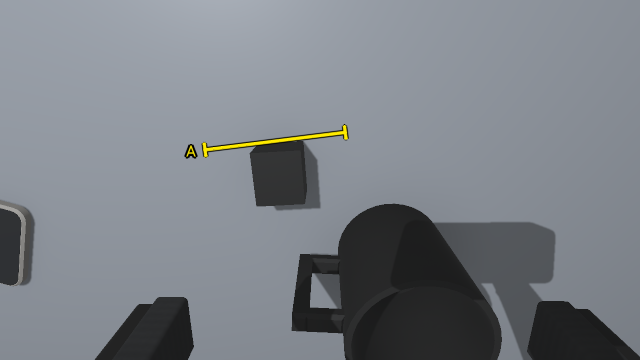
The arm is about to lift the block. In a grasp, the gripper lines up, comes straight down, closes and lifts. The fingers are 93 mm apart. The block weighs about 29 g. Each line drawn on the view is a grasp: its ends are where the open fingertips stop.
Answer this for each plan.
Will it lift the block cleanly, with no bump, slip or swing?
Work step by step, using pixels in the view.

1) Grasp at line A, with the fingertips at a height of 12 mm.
Open fingertips: [205, 149] and [345, 132]
Way in: clear.
The fingers overlap it by 16 mm from their tips.
Width at the pads: 31 mm
Once gripped, the pads press on it head-on.
Weight: about 29 g
Center of mass: [280, 172], 17 mm horizontally from the middle of where it's gripped
The pads can hold that.
Answer: Yes
